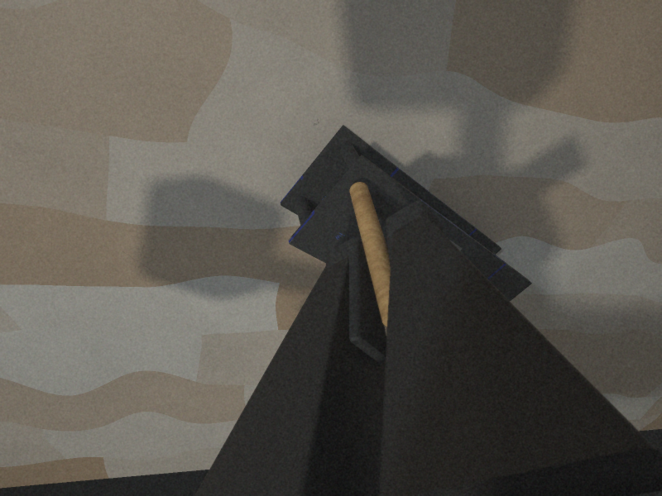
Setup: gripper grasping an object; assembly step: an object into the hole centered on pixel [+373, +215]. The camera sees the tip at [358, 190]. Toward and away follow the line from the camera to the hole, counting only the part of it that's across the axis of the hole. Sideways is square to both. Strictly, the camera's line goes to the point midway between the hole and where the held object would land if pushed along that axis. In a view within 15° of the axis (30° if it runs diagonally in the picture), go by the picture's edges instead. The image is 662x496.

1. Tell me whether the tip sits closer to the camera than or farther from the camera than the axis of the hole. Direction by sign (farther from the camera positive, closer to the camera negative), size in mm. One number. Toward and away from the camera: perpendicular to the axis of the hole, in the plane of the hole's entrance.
-15
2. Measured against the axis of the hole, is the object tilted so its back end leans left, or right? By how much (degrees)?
6.0° left
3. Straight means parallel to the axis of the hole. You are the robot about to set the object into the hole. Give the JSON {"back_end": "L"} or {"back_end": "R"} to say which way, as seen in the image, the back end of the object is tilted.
{"back_end": "L"}
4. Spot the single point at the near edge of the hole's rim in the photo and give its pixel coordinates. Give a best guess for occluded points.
[370, 209]
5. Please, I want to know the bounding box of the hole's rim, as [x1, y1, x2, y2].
[365, 208, 381, 222]
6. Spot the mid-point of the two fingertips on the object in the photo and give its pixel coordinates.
[382, 240]
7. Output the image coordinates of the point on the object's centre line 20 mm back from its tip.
[370, 228]
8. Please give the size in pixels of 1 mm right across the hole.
3.0
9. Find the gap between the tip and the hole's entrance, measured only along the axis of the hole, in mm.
5
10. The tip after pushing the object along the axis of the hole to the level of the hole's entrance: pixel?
[354, 182]
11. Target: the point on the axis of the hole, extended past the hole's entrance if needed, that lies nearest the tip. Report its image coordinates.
[377, 224]
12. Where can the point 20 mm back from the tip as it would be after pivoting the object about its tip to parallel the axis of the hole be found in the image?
[378, 227]
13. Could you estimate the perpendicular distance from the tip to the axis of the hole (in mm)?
15
